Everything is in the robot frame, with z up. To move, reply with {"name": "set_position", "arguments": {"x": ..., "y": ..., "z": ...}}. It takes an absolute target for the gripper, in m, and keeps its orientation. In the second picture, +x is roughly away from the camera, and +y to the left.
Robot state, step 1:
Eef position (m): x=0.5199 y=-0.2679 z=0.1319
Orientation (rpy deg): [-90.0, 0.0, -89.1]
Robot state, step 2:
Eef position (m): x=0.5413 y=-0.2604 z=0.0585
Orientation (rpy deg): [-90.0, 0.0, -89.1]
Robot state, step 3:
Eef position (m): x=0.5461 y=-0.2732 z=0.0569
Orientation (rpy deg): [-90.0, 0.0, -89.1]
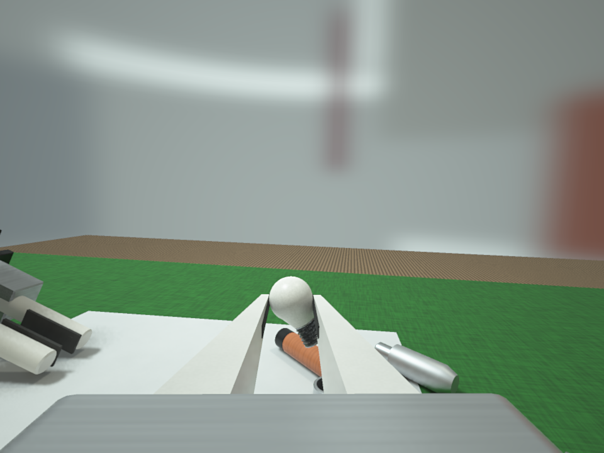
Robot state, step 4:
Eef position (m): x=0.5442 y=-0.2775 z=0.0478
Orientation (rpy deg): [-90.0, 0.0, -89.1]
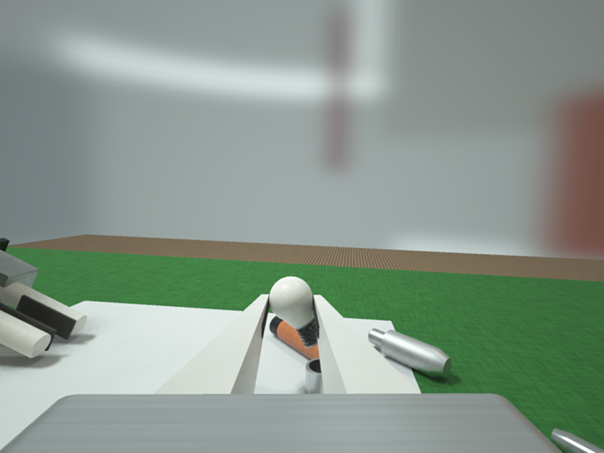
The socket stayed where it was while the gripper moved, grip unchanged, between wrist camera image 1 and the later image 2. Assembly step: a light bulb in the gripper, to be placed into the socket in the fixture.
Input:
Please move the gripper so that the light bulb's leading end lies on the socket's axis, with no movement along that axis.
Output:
{"name": "set_position", "arguments": {"x": 0.5434, "y": -0.2814, "z": 0.0478}}
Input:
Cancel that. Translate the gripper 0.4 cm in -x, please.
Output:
{"name": "set_position", "arguments": {"x": 0.5402, "y": -0.2775, "z": 0.0478}}
